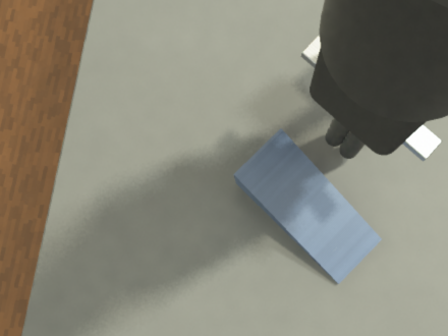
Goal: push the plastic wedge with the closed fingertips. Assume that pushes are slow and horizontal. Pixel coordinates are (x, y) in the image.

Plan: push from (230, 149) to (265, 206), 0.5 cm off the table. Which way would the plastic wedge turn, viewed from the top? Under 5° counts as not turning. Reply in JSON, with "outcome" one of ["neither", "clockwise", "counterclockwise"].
{"outcome": "counterclockwise"}
